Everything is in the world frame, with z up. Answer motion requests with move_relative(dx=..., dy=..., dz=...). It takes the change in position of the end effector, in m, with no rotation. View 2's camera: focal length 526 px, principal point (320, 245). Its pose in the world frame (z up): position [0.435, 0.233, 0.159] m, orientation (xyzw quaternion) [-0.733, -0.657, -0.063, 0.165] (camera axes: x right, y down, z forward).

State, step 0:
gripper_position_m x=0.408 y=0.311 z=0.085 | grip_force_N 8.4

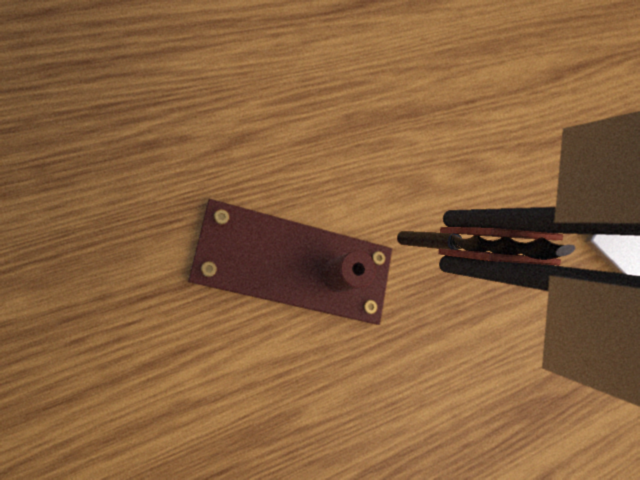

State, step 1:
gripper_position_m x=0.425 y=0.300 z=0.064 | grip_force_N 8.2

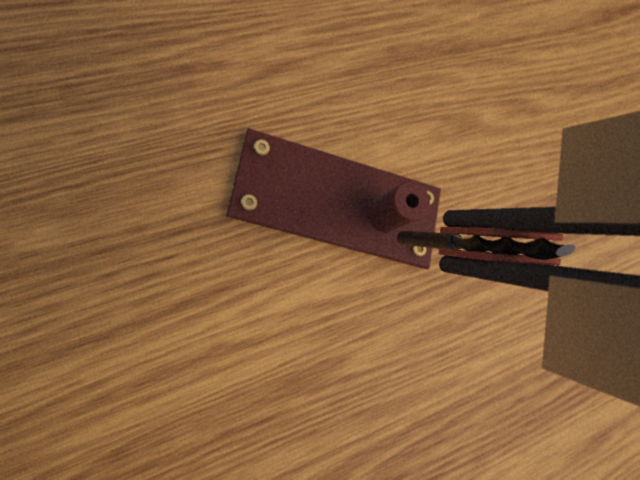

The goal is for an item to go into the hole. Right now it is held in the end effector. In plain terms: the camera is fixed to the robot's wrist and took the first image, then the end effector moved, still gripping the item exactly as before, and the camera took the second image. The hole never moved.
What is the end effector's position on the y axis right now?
0.300
